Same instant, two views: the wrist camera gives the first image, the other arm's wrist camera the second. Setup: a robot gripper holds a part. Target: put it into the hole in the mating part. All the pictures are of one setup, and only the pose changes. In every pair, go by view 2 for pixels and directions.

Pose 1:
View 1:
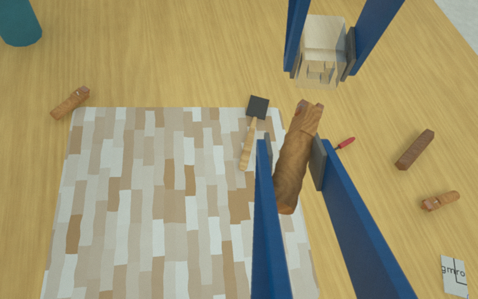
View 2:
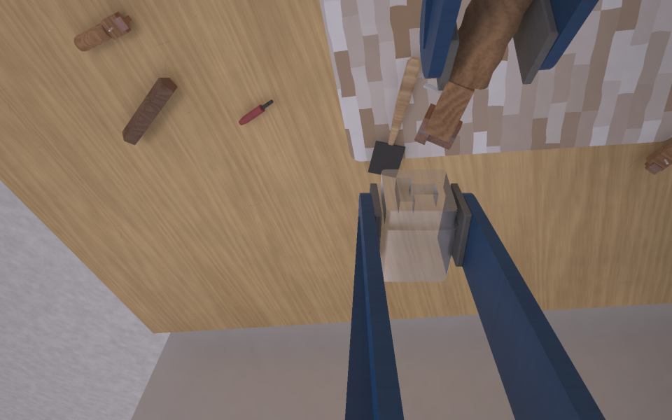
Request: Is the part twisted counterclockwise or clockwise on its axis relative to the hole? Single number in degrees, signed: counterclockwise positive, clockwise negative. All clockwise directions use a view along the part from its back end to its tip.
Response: -20
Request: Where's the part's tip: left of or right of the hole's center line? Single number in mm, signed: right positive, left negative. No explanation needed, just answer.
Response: 2.7
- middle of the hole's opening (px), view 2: [417, 189]
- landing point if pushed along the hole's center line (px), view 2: [428, 176]

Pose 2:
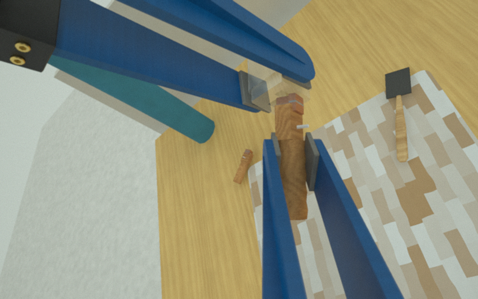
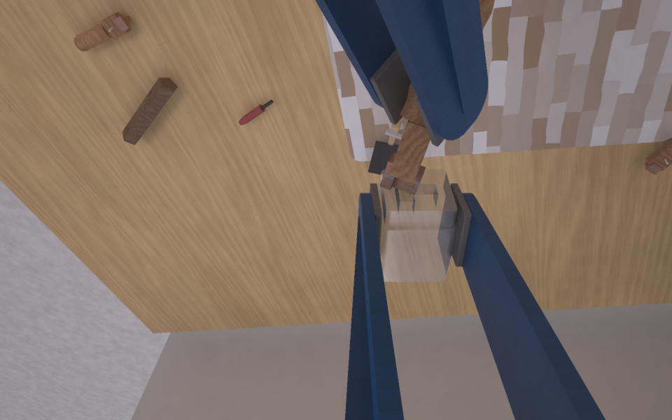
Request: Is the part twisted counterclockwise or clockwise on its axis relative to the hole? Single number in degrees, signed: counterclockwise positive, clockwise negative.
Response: -18
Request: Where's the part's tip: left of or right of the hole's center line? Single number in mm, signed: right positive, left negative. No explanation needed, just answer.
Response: -5.9
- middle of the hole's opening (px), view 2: [417, 189]
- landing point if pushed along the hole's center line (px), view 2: [398, 192]

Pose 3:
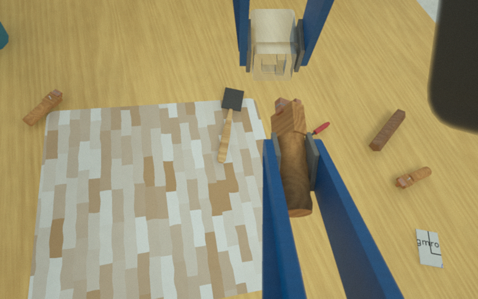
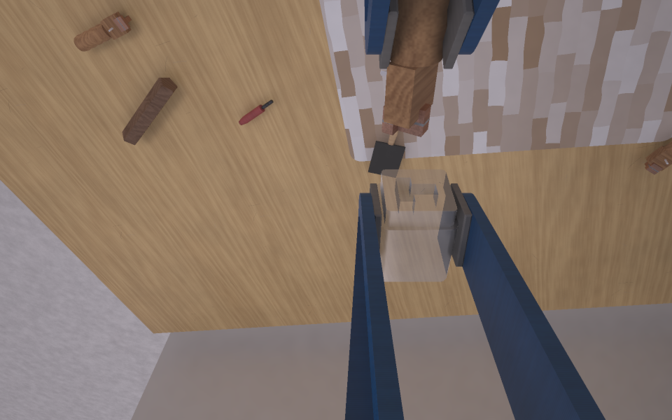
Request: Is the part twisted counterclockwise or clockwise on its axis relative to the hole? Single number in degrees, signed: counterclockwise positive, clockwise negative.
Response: -31
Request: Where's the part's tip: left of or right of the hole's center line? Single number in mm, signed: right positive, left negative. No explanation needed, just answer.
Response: -5.5
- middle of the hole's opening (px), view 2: [417, 189]
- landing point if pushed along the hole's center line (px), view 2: [400, 186]

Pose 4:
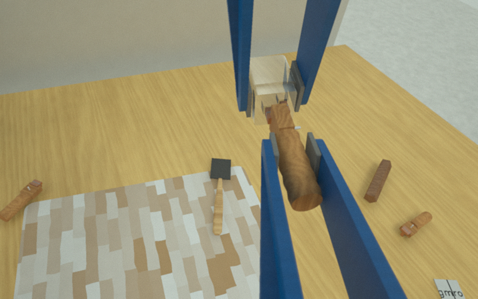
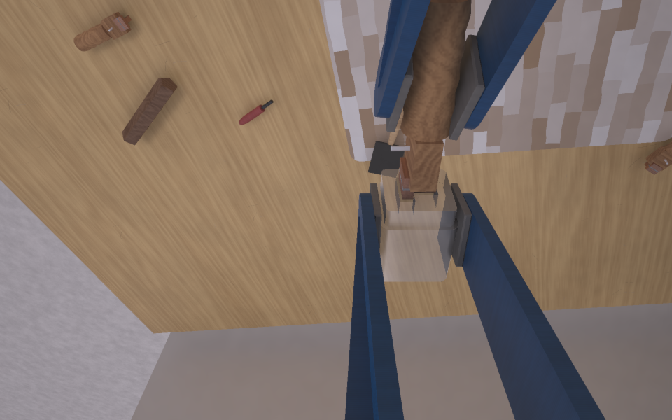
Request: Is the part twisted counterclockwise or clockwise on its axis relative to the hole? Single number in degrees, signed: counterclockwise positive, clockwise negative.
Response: 0
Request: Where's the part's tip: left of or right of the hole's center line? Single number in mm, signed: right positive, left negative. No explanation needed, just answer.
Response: 0.0
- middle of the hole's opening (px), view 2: [417, 189]
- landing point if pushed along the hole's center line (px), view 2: [417, 189]
